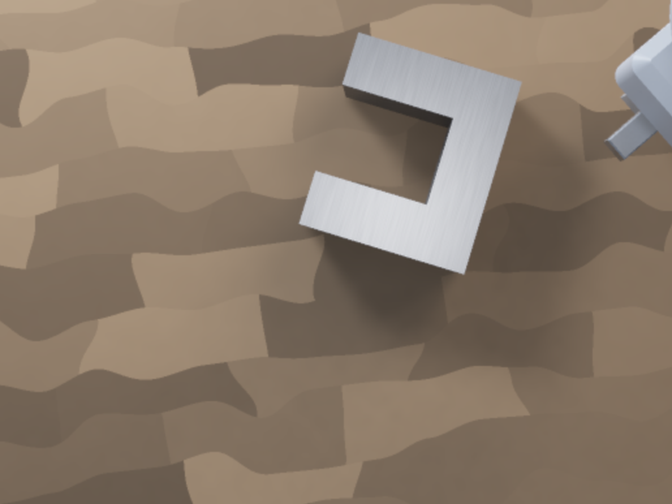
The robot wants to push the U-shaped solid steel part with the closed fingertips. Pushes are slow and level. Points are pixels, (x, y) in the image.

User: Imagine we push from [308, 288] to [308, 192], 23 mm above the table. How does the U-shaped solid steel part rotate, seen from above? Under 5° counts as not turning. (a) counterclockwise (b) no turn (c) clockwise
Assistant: c
